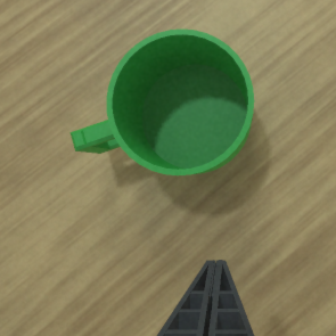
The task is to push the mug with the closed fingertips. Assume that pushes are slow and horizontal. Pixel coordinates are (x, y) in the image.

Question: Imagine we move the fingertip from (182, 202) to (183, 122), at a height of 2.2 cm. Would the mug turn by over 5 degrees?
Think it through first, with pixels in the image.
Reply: In the image, it goes mostly up.
The center of mass is at (181, 113).
The push's line passes through the center of mass.
Pushing up, through the center of mass, slides it with almost no turn.
Answer: No.
